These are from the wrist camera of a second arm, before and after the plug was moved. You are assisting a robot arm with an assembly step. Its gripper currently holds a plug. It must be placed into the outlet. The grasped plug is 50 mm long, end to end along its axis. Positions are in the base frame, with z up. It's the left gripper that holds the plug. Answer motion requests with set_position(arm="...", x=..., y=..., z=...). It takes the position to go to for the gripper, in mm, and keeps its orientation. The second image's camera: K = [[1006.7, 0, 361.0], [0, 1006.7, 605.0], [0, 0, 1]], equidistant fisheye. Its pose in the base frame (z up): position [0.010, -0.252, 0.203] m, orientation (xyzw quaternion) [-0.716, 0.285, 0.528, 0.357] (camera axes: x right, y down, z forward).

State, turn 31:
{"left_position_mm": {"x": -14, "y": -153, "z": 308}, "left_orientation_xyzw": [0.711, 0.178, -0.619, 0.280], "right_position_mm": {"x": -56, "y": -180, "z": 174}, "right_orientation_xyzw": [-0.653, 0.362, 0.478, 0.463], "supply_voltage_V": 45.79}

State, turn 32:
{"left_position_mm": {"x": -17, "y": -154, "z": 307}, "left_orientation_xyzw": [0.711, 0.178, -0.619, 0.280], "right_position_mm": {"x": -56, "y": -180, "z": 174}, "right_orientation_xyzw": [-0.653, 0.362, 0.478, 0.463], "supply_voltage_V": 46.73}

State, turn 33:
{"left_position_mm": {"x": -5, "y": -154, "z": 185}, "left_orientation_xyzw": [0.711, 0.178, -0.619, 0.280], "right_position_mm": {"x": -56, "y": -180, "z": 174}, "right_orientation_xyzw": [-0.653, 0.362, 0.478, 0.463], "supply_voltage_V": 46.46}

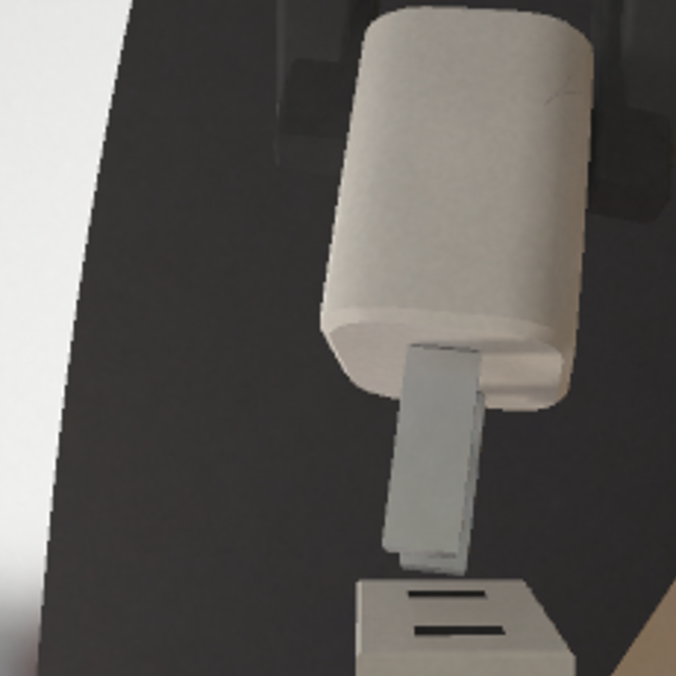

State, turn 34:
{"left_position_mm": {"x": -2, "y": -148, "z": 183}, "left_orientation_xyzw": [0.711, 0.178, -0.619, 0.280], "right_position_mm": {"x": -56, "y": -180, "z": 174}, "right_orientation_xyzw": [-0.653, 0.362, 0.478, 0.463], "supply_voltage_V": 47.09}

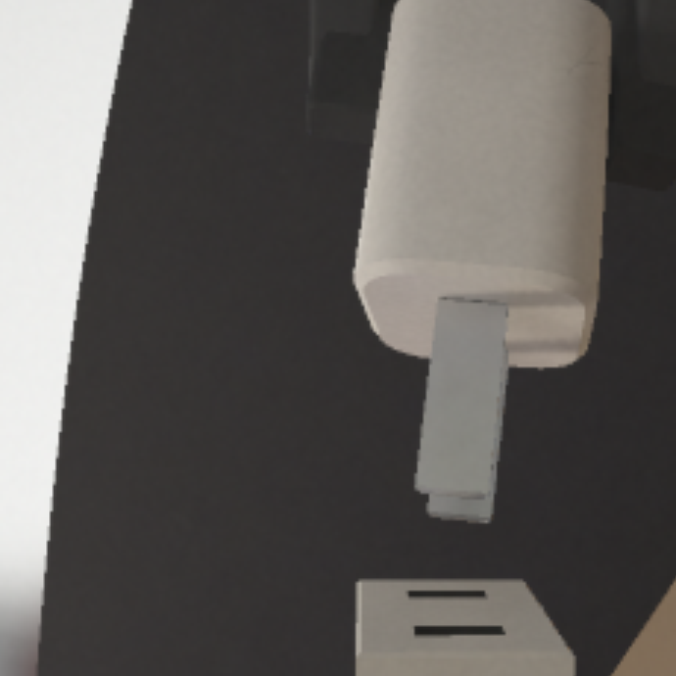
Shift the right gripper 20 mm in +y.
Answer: set_position(arm="right", x=-56, y=-160, z=174)

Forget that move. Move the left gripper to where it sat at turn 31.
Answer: set_position(arm="left", x=-14, y=-153, z=308)
